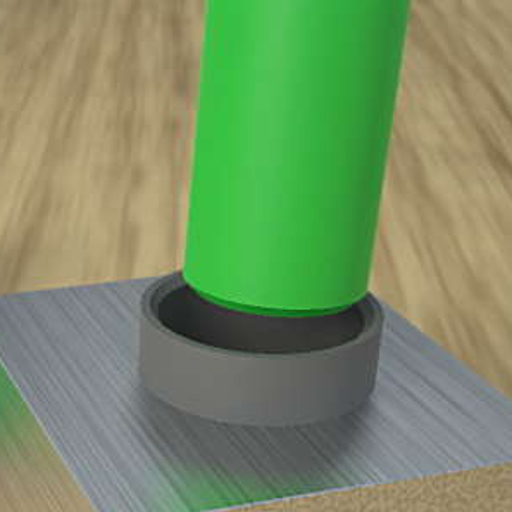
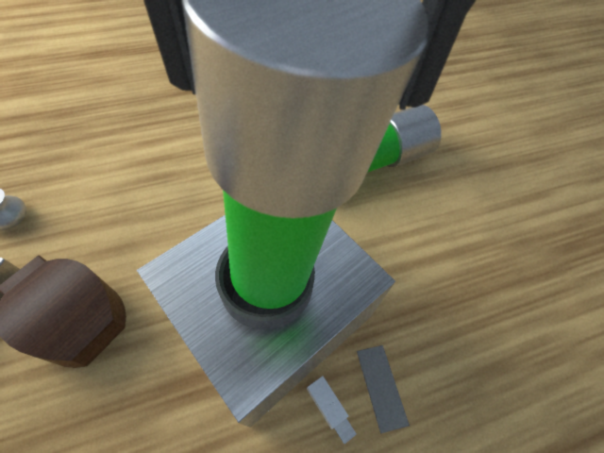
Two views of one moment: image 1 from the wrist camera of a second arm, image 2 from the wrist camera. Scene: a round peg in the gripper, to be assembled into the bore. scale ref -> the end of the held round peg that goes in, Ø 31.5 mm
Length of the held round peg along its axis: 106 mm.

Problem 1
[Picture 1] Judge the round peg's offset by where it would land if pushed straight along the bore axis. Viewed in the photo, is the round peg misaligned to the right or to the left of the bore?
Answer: Right
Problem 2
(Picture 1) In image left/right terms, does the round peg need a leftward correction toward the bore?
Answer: Yes
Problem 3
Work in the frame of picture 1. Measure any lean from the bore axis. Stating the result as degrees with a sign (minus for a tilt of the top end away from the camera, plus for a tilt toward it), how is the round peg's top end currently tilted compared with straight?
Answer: -5°
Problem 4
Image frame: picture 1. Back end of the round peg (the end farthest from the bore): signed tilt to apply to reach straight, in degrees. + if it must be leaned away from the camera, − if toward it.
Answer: -5°
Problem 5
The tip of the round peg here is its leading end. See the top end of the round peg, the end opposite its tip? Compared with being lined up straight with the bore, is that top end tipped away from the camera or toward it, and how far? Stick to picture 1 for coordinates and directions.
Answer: Away from the camera, 5 degrees.
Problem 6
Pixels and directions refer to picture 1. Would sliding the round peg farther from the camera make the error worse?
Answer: Yes
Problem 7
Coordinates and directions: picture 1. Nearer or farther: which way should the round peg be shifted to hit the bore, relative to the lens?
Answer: Nearer
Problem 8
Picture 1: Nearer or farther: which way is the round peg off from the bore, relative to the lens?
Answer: Farther
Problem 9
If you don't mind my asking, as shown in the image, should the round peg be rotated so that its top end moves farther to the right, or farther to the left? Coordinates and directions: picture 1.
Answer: Its top end should move 2° farther to the left.
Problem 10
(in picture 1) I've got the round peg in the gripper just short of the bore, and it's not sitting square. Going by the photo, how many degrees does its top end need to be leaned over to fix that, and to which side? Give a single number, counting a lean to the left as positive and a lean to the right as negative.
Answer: 2°
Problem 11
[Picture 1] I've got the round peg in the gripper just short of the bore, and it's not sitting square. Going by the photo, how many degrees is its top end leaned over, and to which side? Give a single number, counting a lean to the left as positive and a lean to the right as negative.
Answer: -2°
